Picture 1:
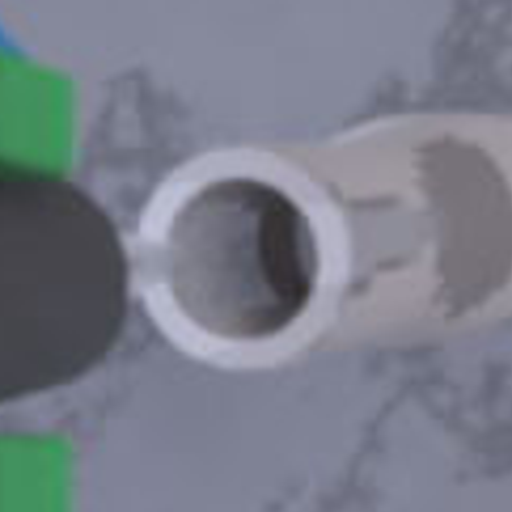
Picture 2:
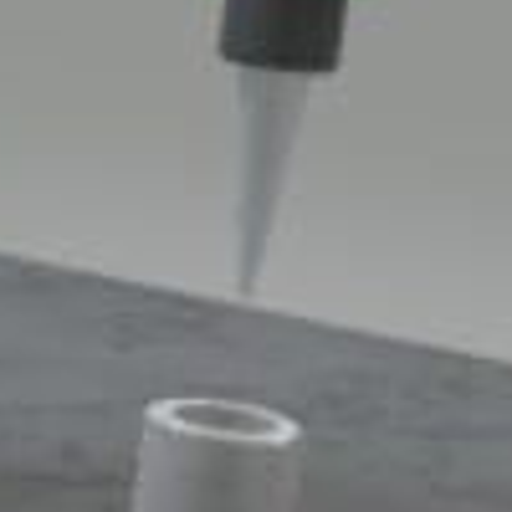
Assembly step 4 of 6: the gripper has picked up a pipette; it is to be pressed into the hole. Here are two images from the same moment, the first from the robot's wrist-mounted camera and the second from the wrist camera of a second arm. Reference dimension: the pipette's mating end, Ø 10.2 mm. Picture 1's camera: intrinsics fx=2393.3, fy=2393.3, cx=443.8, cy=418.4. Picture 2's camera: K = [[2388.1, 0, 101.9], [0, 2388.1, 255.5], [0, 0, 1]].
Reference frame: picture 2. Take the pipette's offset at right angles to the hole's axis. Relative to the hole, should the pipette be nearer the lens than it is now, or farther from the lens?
Nearer
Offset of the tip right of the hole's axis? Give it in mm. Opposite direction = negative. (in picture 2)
0.3
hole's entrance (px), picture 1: (240, 259)
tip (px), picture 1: (180, 257)
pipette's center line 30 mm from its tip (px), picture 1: (46, 278)
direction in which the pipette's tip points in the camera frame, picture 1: [0.25, -0.12, 0.96]
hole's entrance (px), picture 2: (224, 419)
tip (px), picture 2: (244, 294)
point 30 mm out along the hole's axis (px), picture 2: (254, 214)
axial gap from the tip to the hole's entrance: 18.2 mm
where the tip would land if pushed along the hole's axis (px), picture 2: (227, 417)
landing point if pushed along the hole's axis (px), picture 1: (246, 247)
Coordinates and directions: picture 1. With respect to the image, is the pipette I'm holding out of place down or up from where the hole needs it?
up
